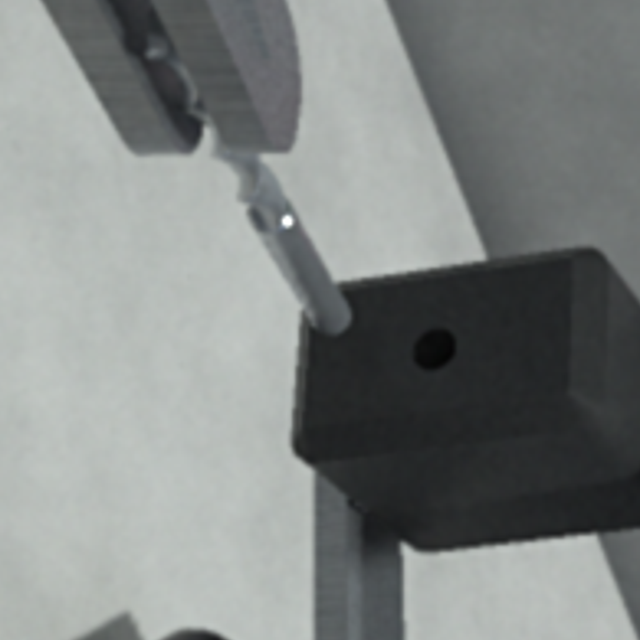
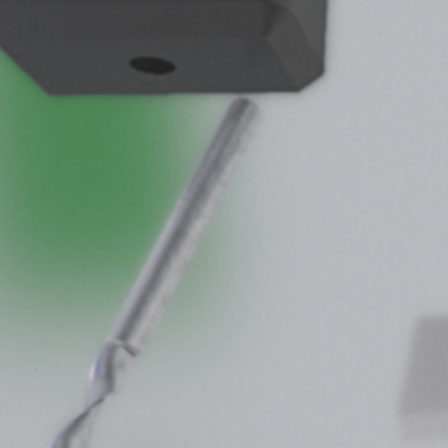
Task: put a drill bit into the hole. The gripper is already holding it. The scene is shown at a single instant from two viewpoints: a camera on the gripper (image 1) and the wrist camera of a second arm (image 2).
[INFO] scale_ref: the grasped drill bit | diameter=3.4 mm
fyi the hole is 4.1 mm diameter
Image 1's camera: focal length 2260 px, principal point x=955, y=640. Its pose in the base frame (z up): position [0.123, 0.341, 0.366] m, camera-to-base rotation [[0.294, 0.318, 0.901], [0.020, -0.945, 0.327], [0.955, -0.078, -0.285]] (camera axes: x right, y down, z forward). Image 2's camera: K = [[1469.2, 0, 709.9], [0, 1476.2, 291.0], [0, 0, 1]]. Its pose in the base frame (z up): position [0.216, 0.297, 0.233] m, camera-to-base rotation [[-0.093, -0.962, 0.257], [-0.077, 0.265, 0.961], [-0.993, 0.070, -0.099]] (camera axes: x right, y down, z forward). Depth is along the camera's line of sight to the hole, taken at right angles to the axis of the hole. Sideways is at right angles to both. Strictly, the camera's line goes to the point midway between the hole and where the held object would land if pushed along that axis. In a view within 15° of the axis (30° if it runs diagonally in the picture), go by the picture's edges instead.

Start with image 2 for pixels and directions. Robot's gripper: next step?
Tilt the drill bit's tail end 21° right and 5° to the far side, pivoting on its leading end. Shift the drill bit 8.8 mm left. Then slide it straight in.
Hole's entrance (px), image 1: x=434, y=349
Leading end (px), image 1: x=331, y=317
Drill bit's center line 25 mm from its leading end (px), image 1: x=273, y=217
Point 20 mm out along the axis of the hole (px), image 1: x=321, y=235
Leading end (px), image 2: x=249, y=105
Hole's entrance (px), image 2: x=152, y=65
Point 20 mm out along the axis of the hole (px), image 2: x=135, y=272
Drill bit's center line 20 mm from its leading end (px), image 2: x=154, y=286
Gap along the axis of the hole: 2.9 mm
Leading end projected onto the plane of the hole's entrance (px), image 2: x=251, y=77
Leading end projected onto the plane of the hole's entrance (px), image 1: x=347, y=332
